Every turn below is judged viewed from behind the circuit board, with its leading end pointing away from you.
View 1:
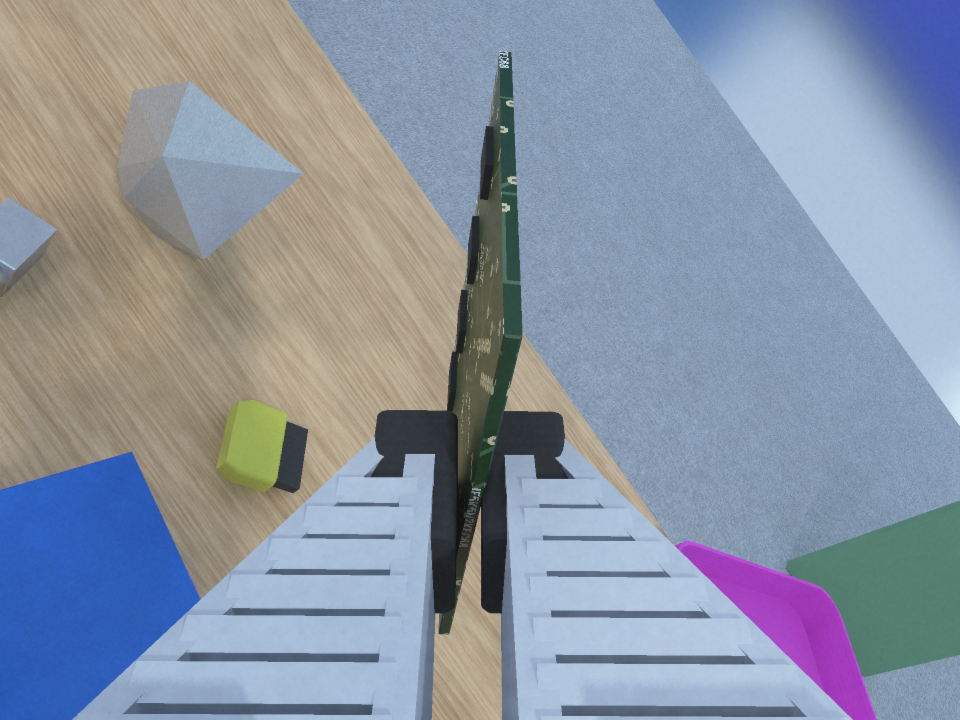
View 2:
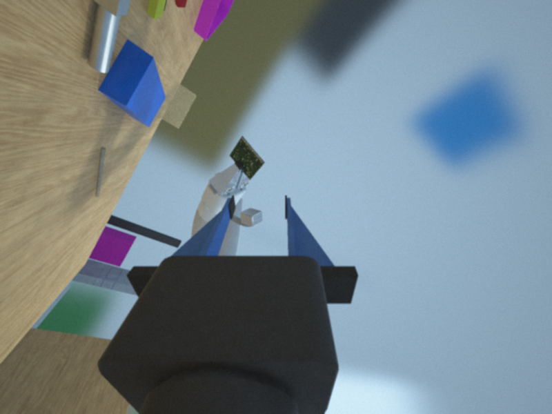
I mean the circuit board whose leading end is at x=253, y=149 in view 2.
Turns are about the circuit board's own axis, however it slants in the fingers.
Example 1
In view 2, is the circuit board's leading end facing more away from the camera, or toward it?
toward
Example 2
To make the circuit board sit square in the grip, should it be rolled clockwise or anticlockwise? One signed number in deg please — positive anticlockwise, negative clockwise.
7
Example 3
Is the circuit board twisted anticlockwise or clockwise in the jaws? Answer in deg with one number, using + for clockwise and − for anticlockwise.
7
